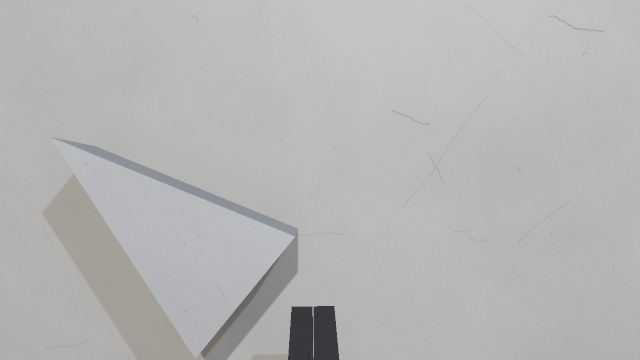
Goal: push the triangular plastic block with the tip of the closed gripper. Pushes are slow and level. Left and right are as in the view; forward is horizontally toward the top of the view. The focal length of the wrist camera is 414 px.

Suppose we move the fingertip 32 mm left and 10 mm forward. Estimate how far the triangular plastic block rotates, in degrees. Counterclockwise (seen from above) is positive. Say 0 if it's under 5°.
-17

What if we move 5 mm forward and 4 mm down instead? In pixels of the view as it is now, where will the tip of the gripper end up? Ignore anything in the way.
(313, 318)

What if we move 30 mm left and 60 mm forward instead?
(206, 126)

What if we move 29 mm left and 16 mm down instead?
(221, 324)

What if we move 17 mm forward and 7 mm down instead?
(313, 274)

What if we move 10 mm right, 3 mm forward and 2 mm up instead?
(349, 331)
